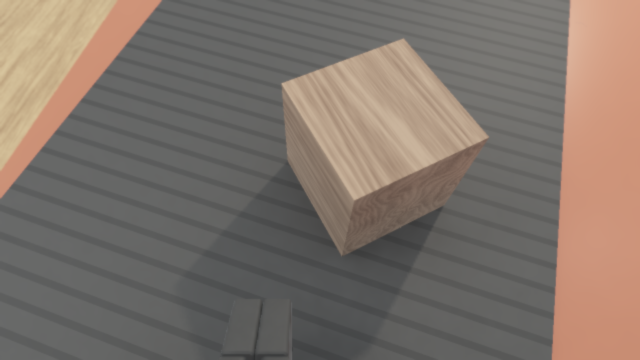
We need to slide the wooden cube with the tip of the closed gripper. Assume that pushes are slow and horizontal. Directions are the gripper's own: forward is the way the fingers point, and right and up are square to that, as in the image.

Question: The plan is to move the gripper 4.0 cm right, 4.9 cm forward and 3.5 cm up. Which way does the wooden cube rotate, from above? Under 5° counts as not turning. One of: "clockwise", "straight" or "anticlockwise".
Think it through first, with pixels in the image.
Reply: The push goes from (264, 326) to (370, 175).
In the image, it goes mostly up.
The center of mass is at (371, 151). Projected to the push's height, it's at (370, 157).
The push's line passes right of the center of mass.
Pushing up, right of the center of mass, turns it counterclockwise.
Answer: anticlockwise

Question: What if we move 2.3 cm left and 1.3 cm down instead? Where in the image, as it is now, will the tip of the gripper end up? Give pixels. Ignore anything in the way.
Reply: (200, 353)

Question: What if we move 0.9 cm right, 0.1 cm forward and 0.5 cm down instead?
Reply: (292, 333)

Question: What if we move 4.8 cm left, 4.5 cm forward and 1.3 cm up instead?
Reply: (161, 224)

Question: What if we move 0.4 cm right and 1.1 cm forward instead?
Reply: (277, 303)
